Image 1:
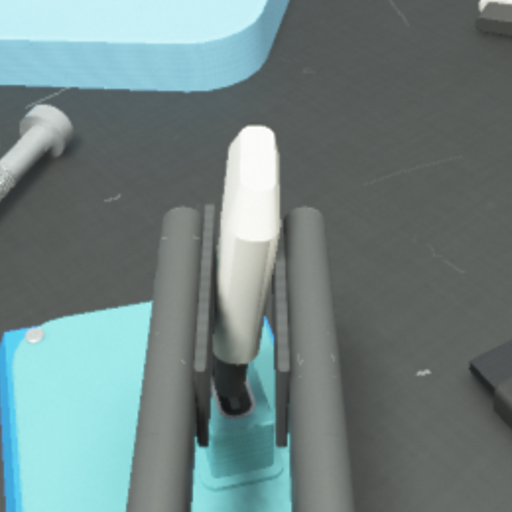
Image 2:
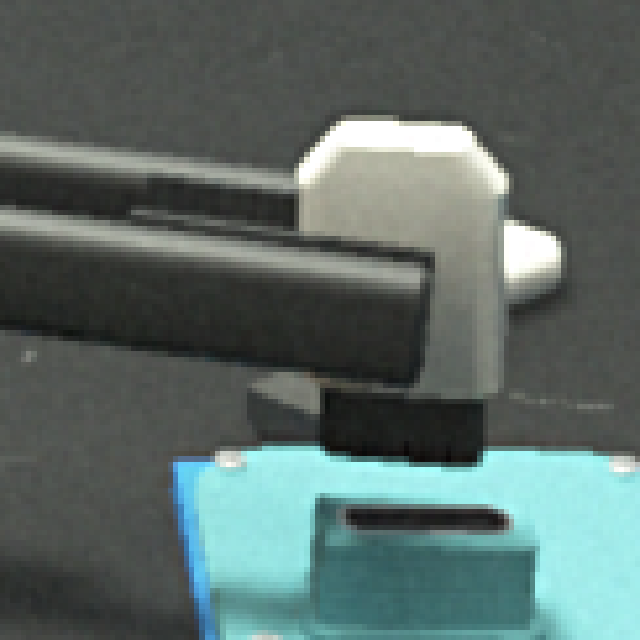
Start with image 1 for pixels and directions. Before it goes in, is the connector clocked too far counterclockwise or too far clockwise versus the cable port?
clockwise
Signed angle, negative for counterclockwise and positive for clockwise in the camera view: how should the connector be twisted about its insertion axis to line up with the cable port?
-14.8°
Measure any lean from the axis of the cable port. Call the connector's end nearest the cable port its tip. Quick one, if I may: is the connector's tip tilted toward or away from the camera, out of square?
Away
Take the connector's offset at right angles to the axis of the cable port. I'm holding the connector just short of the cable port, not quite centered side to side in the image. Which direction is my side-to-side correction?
Leftward.
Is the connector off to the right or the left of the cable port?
It's off to the right.
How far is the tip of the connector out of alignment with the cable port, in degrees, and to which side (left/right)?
5.8 degrees, left
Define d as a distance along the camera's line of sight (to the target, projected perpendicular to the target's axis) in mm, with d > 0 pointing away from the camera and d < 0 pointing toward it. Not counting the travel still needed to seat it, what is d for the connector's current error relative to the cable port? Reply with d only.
-3.8
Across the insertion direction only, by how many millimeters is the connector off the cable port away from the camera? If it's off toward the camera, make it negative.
-3.8 mm
